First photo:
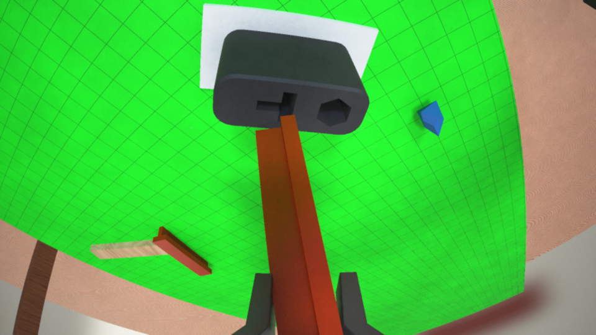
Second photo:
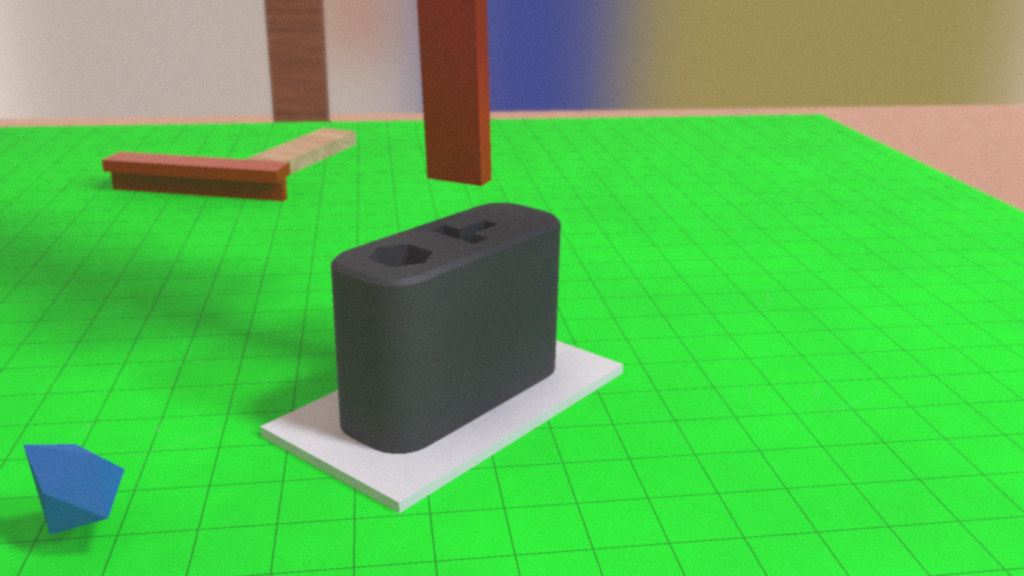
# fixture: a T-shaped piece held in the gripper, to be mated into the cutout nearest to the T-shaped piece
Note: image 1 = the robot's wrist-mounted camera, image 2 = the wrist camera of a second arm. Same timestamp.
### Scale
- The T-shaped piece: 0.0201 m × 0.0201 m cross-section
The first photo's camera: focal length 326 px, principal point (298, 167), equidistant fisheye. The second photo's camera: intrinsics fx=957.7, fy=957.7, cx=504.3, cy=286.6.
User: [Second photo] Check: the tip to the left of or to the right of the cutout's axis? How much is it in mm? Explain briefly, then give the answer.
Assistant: Tip at (468, 173), cutout at (471, 229)
Gap along the axis ≈ 19.0 mm
Pushed straight in, it lands at (468, 227)
Its miss has a component of 3.1 px to the left
Scale that way ≈ 2.97 px/mm
Offset = 3.1 / 2.97 = 1.0 mm
Final answer: 1.0 mm left
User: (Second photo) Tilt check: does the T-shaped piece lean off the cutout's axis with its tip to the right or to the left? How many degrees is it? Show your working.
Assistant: Tip at (468, 173)
50 mm back along its center line: (462, 17)
If it were straight, that would be at (468, 16)
The difference has a component of 6.0 px to the left
At about 3.24 px/mm, that's 6.0 / 3.24 = 1.9 mm
Its rear end leans asin(1.9 / 50) = 2° that way, so its tip points to the right
Final answer: 2° right
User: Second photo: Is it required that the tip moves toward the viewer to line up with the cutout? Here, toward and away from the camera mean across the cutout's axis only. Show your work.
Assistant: The second photo: tip at (468, 173), cutout at (471, 229)
The first photo: tip at (275, 132), cutout at (275, 106)
Let g be the gap along the axis, d the offset away from the second photo's camera, and s the offset to the right in the second photo
s ≈ -1.0 mm
In the second photo it looks 18.4 mm out along the axis: 0.95 g + 0.32 d = 18.4
In the first photo it looks -0.8 mm across the axis (right is positive): -0.87 d - 0.5 s = -0.8
Solving: g = 18.9 mm, d = 1.5 mm
Final answer: yes
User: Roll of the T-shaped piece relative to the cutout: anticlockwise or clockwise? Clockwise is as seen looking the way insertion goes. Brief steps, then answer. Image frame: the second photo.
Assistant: Across its tip, its midline runs from (442, 169) to (495, 177)
Matched to the cutout, that would run from (446, 167) to (492, 179)
So it's rolled about 13° anticlockwise
Final answer: anticlockwise
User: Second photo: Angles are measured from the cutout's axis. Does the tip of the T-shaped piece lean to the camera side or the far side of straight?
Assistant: It leans to the far side, by 3°.
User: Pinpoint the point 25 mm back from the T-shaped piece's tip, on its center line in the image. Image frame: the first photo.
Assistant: (281, 169)
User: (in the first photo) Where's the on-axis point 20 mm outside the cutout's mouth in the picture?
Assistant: (277, 131)
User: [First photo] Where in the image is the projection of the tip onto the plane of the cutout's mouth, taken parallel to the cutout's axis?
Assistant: (274, 109)
